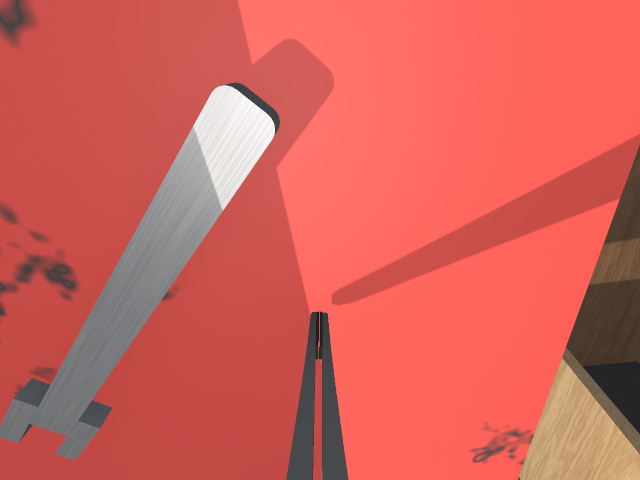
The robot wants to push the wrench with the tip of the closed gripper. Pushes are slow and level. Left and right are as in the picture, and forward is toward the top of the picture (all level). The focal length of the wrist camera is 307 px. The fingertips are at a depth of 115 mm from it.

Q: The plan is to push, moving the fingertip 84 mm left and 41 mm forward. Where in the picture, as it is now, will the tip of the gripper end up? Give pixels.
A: (48, 217)

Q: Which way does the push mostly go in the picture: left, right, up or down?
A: left

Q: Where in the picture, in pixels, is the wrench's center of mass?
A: (105, 341)

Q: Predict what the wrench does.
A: It slides, and turns counterclockwise by about 25° (seen from above).

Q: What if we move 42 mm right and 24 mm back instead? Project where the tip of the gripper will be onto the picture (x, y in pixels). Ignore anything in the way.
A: (420, 360)

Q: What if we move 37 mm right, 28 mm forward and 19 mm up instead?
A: (455, 293)
